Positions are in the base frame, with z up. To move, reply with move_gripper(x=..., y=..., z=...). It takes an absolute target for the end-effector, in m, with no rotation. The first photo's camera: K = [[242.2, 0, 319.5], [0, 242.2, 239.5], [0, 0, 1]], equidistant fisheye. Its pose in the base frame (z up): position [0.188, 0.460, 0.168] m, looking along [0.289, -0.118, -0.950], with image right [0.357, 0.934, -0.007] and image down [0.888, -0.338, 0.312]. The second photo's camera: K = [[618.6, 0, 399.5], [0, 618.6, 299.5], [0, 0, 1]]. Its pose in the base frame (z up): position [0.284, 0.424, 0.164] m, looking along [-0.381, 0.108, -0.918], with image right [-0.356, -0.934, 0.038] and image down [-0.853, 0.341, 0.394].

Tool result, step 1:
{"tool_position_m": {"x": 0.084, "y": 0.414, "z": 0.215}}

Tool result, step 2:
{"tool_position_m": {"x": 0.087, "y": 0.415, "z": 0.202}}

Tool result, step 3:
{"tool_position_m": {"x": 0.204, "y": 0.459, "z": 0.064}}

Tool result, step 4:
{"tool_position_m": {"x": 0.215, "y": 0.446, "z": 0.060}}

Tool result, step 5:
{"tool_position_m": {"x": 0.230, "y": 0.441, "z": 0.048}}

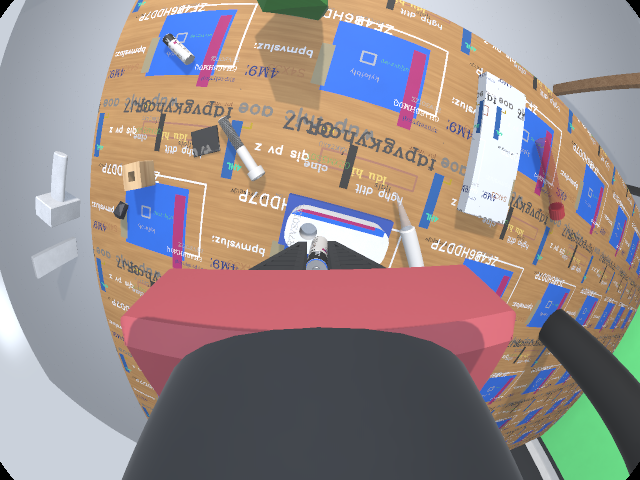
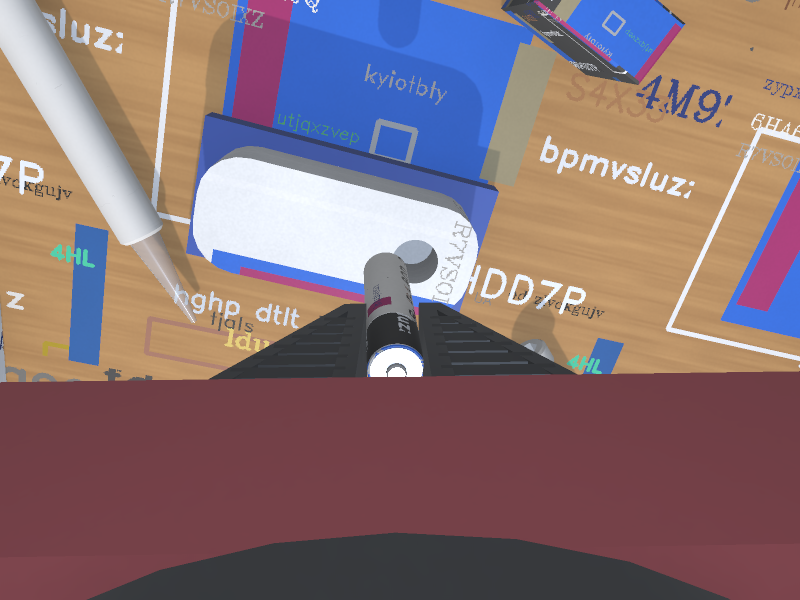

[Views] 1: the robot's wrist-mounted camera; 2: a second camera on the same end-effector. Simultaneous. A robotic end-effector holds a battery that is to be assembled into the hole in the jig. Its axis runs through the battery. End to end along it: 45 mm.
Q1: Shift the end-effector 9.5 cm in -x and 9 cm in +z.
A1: move_gripper(x=0.135, y=0.441, z=0.138)
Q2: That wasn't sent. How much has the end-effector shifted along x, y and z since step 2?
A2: {"x": 0.143, "y": 0.026, "z": -0.154}
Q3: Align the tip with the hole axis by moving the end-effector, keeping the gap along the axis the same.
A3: move_gripper(x=0.224, y=0.434, z=0.048)
